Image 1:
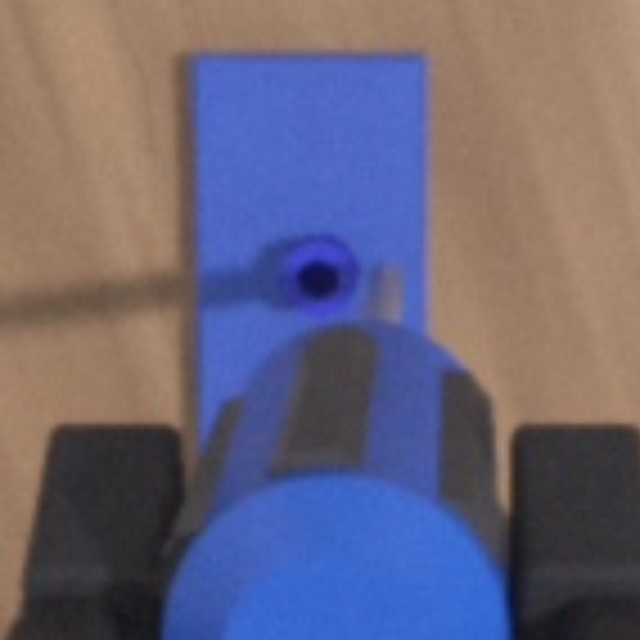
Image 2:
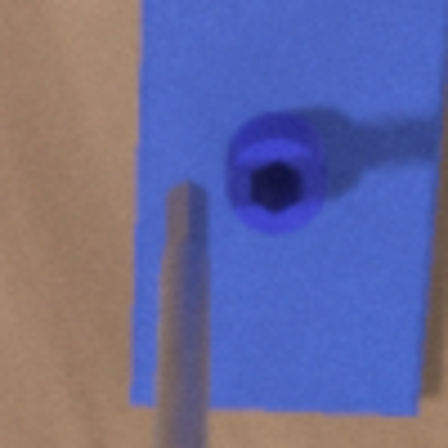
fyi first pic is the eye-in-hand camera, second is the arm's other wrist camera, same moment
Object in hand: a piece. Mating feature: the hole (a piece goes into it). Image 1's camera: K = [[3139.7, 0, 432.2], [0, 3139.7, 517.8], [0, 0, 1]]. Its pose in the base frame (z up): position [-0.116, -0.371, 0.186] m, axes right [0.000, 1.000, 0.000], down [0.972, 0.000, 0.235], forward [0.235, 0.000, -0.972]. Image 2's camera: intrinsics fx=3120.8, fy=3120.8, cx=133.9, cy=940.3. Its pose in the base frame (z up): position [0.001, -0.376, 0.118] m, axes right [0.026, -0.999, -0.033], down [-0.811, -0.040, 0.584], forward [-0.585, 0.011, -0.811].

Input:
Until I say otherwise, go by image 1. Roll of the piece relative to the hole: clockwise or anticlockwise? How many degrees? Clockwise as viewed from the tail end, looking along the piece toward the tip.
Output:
0°
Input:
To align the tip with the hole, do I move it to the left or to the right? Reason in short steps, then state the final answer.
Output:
Tip at (384,277), hole at (318,279)
Gap along the axis ≈ 1.5 mm
Pushed straight in, it lands at (385,274)
Its miss has a component of 67.1 px to the right
Scale that way ≈ 12.26 px/mm
Offset = 67.1 / 12.26 = 5.5 mm
=> Left
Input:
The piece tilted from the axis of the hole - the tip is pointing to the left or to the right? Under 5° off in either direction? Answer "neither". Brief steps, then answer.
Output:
Tip at (384,277)
50 mm back along its center line: (368,400)
If it were straight, that would be at (373,399)
The difference has a component of 5.5 px to the left
At about 15.25 px/mm, that's 5.5 / 15.25 = 0.4 mm
Its tail end leans asin(0.4 / 50) = 0° that way
=> neither
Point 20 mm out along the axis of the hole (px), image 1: (308,322)
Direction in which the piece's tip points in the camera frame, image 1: [0.01, -0.24, 0.97]
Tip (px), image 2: (187,200)
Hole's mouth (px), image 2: (276,187)
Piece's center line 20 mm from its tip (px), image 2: (183,338)
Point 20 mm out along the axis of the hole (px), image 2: (278,323)
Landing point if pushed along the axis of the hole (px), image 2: (188,190)
